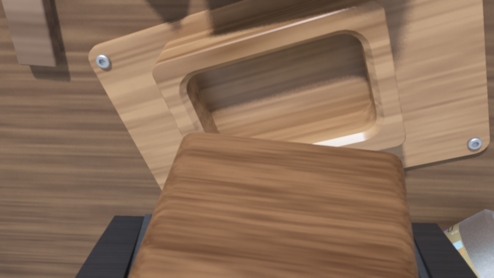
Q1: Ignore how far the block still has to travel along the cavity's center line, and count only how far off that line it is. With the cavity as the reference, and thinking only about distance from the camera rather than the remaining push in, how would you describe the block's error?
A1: Further from the camera than the target
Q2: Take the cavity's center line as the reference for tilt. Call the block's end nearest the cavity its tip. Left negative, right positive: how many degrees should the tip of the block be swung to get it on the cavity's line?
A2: -5°
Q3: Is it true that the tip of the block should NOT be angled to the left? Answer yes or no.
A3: no
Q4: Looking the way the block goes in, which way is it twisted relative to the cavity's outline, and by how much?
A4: Clockwise, 20°
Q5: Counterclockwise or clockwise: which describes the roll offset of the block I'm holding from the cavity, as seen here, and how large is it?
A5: Clockwise, 20°.
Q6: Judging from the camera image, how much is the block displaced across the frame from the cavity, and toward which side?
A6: 1.6 mm toward the right
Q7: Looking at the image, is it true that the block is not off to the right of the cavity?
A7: No
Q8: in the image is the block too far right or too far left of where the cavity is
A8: too far right
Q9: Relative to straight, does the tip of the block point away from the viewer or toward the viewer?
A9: toward
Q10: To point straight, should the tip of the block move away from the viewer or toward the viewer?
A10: away
